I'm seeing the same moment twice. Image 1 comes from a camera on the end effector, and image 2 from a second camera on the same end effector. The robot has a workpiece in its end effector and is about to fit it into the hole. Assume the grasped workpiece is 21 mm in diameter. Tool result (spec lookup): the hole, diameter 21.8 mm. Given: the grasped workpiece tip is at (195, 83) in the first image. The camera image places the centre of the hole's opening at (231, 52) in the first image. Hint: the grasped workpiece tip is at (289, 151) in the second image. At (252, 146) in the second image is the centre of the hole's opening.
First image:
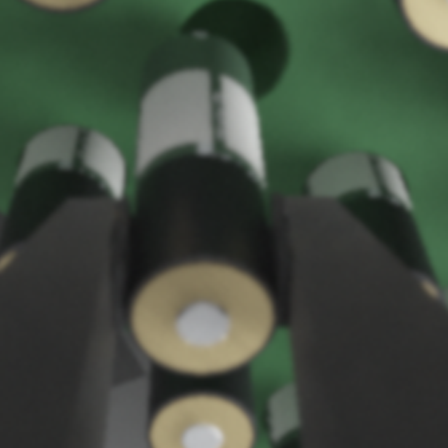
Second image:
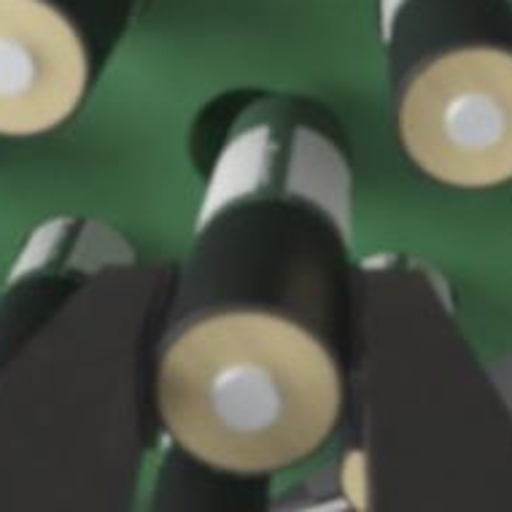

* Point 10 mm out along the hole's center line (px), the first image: (233, 71)
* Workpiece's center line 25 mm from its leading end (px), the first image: (197, 151)
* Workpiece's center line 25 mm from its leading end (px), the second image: (278, 214)
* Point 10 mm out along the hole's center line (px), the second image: (247, 172)
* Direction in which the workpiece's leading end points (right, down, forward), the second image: [0.02, -0.30, 0.95]
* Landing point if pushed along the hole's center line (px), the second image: (292, 130)
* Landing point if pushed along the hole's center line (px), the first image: (195, 67)
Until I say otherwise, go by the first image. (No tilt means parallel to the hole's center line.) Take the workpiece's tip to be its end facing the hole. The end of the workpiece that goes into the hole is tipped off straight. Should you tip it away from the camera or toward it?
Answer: away
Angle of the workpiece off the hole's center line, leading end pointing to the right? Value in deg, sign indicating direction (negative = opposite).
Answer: 0
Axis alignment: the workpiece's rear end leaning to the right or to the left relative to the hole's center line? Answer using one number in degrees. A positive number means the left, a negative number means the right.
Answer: 0
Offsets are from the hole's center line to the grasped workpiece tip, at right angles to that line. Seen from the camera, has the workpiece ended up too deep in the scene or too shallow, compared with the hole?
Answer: Too deep
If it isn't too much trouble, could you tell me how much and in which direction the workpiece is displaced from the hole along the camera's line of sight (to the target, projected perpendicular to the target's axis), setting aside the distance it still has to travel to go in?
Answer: 3 mm away from the camera
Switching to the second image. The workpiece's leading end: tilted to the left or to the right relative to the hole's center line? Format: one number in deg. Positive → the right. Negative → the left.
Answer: 1
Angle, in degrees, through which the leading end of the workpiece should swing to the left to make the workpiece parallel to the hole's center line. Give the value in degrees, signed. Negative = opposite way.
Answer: 1
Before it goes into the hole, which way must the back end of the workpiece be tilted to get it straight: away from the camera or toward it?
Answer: The back end must be tilted 5° away from the camera.
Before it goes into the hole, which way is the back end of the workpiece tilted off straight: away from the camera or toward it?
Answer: The back end is tilted 5° toward the camera.
